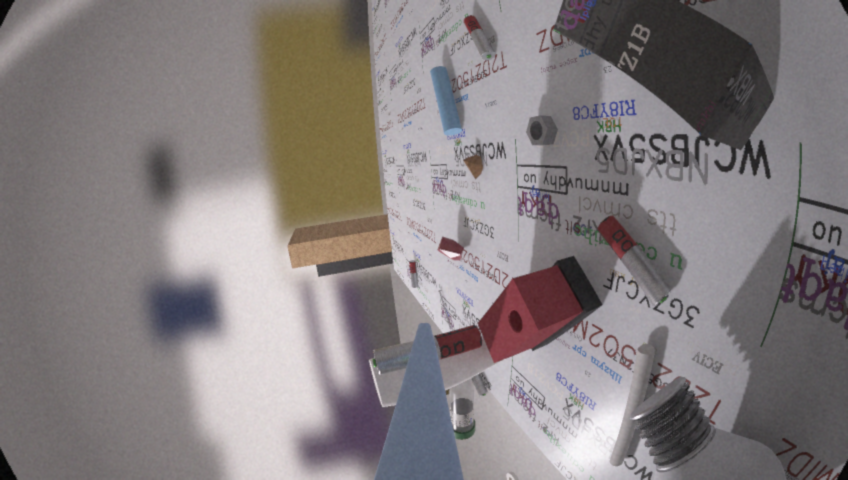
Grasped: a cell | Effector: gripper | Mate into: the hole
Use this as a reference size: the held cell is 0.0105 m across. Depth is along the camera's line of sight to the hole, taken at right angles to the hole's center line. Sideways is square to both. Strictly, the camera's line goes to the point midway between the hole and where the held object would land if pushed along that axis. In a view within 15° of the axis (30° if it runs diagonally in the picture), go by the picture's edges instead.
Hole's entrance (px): (515, 321)
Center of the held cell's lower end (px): (477, 335)
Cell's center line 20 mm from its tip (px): (433, 348)
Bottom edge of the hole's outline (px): (518, 332)
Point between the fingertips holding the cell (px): (426, 345)
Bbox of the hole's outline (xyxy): [508, 310, 521, 332]
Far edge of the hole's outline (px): (509, 323)
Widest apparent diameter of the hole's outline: 23 px
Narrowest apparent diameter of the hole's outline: 12 px
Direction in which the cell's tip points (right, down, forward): [0.95, -0.17, 0.27]
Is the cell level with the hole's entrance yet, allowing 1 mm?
No
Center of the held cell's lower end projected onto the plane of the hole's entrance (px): (526, 319)
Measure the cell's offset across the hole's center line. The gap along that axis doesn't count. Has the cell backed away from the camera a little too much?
No
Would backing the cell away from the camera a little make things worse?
No
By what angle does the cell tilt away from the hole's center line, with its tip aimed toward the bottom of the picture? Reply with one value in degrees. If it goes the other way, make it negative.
0.6
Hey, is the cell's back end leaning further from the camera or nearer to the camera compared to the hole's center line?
Further
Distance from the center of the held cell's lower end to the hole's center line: 10.5 mm
